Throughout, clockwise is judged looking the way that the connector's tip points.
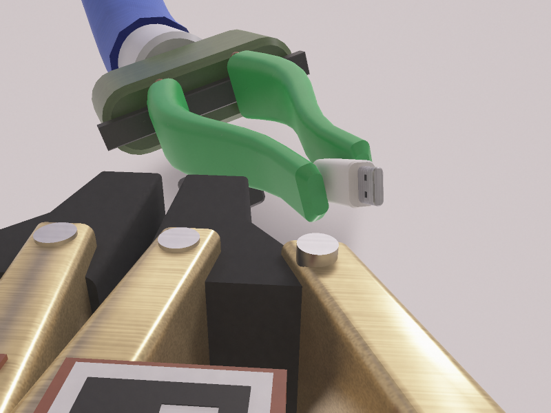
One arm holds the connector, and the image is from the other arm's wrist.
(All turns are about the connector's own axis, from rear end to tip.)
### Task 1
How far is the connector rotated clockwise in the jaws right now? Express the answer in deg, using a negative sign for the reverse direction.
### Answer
-18
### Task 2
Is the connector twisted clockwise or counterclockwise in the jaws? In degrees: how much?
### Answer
Counterclockwise, 18°
